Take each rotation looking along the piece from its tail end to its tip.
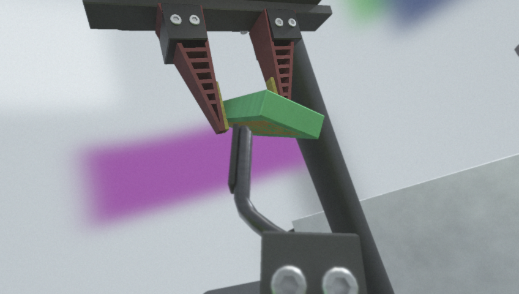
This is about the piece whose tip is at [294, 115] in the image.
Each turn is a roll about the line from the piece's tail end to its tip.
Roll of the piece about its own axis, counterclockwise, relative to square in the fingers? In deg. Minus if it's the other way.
+27
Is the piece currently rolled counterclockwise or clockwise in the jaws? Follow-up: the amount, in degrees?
27 degrees counterclockwise
